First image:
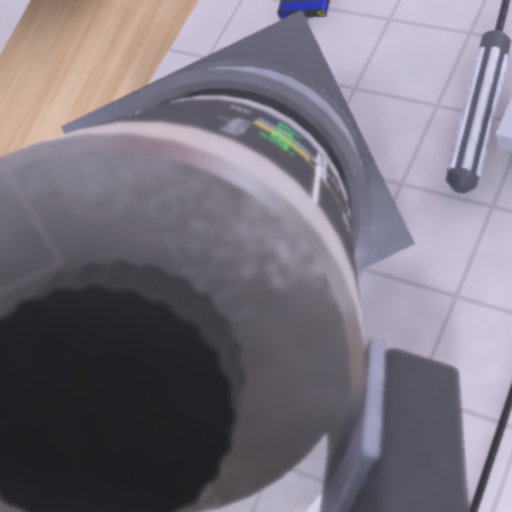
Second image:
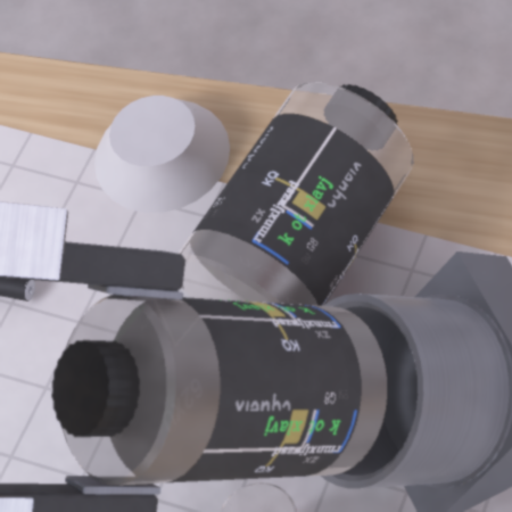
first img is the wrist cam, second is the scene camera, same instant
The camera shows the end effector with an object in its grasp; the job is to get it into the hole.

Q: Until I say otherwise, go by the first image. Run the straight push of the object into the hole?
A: Yes. It's lined up and straight, so guide it straight in.
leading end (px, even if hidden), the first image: (220, 226)
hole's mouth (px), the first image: (225, 217)
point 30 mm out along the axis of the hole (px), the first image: (210, 241)
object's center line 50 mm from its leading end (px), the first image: (186, 279)
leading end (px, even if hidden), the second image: (331, 390)
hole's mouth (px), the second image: (352, 390)
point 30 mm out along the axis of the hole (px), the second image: (294, 390)
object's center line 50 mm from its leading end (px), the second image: (228, 389)
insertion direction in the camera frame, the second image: [0.63, 0.08, 0.78]
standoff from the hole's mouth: 1.1 cm
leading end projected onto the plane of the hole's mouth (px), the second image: (351, 390)
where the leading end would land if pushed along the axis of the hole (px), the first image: (225, 218)
